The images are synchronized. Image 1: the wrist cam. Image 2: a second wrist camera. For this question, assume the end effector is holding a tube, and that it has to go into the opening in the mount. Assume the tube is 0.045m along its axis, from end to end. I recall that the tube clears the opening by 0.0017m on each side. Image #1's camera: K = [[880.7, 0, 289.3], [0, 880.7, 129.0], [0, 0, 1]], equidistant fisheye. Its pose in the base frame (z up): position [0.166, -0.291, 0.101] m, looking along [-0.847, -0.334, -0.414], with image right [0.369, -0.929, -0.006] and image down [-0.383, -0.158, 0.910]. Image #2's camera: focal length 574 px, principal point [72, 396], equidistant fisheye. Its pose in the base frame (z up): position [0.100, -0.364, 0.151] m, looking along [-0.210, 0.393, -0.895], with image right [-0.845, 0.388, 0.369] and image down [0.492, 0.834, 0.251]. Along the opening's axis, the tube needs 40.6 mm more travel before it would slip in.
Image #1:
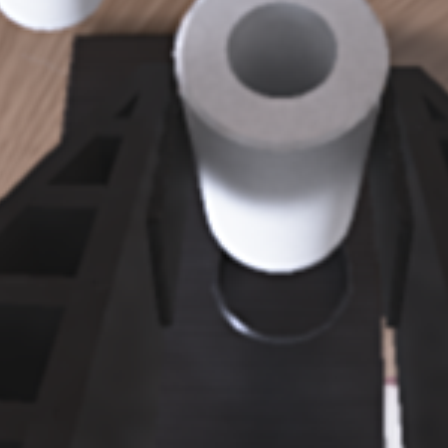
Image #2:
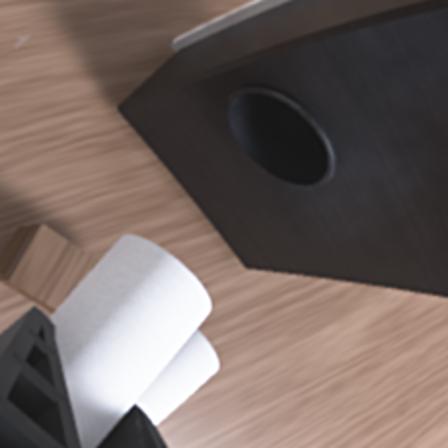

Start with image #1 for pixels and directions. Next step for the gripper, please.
It's lined up and straight, so slide it straight in.
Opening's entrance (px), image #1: [283, 271]
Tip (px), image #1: [280, 199]
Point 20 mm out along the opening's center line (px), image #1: [283, 240]
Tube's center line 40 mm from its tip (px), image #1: [281, 74]
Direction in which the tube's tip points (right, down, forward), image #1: [-0.01, 0.41, 0.91]
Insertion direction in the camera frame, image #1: [-0.01, 0.41, 0.91]
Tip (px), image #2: [164, 275]
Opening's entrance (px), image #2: [277, 141]
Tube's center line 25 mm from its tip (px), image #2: [78, 375]
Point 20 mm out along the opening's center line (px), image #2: [225, 200]
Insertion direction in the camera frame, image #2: [0.65, -0.76, 0.06]
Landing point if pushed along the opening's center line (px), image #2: [279, 143]
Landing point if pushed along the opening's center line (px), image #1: [279, 271]
